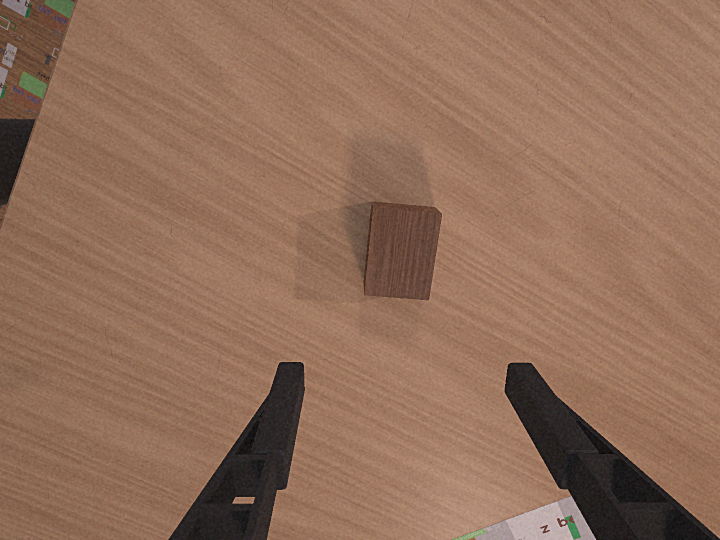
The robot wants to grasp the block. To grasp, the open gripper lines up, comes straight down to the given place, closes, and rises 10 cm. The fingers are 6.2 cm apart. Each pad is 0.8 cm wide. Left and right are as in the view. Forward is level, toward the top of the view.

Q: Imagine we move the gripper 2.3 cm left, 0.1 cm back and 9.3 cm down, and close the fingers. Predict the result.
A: A finger hits the block on the way in.

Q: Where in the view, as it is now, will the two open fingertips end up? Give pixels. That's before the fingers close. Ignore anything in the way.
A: (280, 278) and (401, 279)

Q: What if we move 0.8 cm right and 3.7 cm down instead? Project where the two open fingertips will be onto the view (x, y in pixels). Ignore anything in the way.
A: (334, 324) and (493, 325)

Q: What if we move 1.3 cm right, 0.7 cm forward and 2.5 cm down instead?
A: (346, 321) and (519, 321)

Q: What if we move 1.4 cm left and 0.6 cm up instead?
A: (253, 389) and (464, 389)

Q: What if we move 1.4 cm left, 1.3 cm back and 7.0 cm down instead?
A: (291, 319) and (422, 320)
